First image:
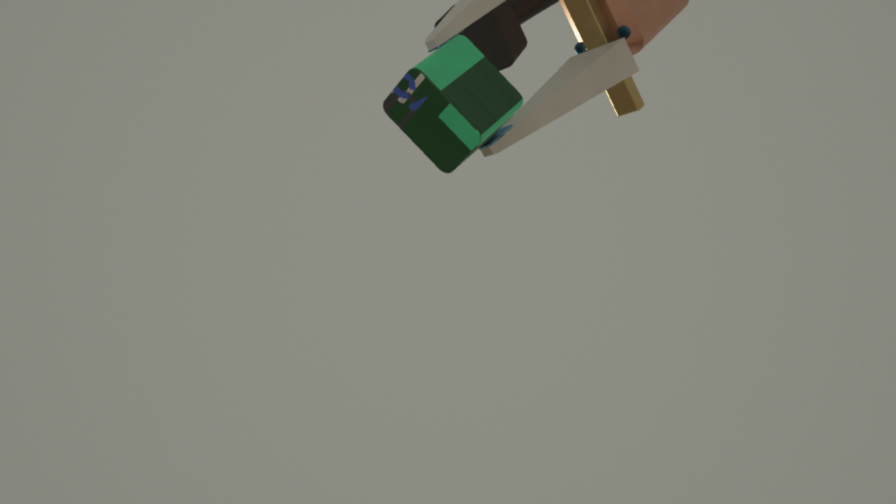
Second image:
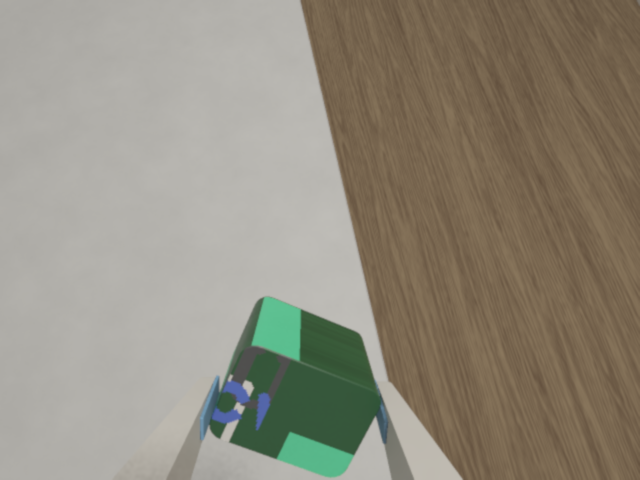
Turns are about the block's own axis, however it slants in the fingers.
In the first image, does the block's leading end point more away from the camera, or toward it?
toward
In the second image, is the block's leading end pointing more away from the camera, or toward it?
away
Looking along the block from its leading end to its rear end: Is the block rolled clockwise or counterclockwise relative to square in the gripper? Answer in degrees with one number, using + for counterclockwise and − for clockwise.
22
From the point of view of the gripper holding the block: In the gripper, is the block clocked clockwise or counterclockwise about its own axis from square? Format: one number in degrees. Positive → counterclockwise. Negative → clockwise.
-22
